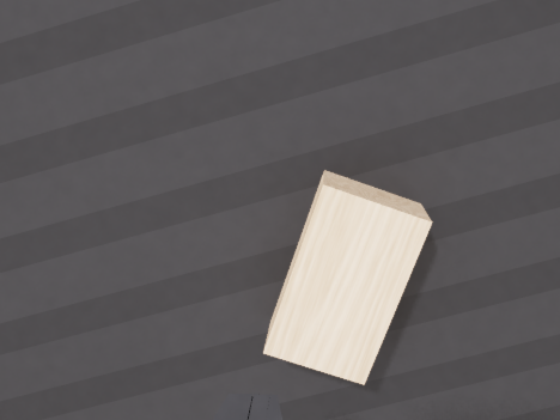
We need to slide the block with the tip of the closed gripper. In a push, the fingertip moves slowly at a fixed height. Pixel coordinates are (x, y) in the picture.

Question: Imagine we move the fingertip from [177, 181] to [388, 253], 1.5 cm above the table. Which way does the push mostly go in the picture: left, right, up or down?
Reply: right

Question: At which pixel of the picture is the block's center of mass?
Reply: [344, 276]

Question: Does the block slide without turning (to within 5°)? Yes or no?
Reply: No
